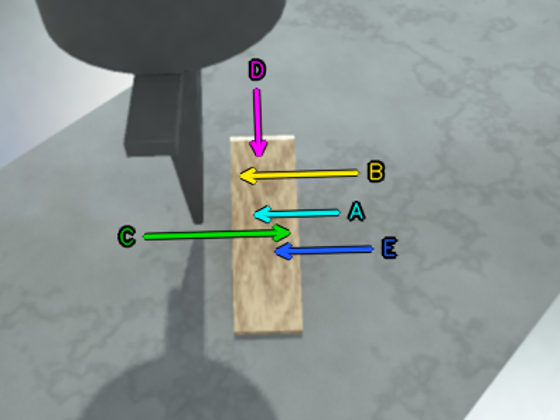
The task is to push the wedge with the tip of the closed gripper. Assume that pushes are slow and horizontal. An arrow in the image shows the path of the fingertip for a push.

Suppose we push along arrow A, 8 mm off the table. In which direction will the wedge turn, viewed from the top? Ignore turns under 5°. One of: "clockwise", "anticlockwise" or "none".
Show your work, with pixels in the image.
The push goes from (337, 212) to (256, 214).
In the image, it goes mostly left.
The center of mass is at (264, 219). Projected to the push's height, it's at (264, 225).
The push's line passes above the center of mass.
Pushing left, above the center of mass, turns it counterclockwise.
Answer: anticlockwise
